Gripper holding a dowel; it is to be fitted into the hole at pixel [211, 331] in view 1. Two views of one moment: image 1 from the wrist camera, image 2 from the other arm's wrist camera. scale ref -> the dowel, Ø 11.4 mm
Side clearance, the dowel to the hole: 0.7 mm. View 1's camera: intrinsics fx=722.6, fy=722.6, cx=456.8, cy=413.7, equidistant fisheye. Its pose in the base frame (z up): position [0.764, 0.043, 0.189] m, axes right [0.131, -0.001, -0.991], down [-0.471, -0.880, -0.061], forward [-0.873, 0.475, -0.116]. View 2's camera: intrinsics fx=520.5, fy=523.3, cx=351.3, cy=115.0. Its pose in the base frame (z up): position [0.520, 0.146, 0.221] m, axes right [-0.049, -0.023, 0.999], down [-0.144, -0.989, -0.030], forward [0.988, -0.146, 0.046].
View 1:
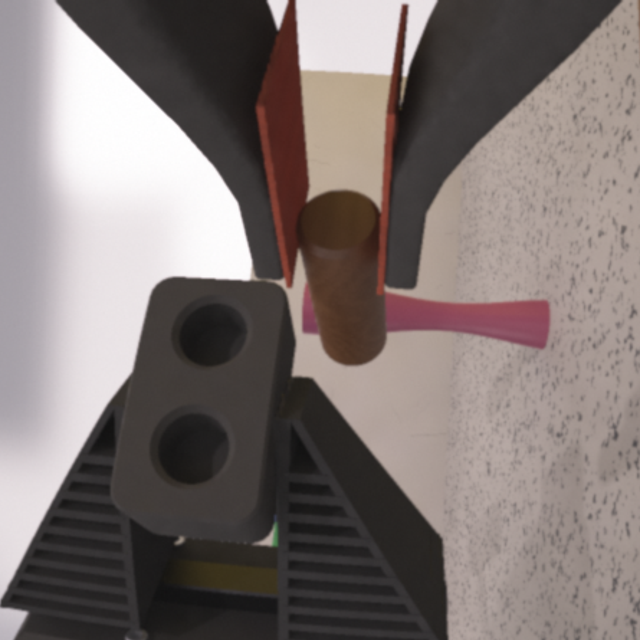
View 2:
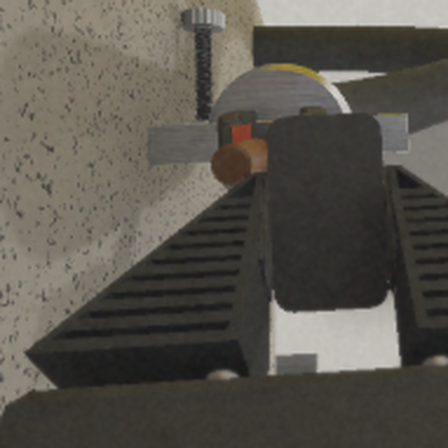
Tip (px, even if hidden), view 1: [354, 338]
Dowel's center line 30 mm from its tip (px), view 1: [340, 240]
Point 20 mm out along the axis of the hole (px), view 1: [188, 274]
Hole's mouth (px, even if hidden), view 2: [325, 157]
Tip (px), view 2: [230, 165]
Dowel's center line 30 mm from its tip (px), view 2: [253, 156]
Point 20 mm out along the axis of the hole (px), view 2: [326, 151]
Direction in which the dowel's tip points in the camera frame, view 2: [-0.02, 0.01, -1.00]
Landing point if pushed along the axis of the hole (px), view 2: [227, 166]
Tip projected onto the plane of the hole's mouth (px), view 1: [354, 347]
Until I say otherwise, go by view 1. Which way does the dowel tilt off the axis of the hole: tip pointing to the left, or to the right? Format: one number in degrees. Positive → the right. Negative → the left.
3
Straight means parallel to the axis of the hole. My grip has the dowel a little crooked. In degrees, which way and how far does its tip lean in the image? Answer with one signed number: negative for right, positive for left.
-3°
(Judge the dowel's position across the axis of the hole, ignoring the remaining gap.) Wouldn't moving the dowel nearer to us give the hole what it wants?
No
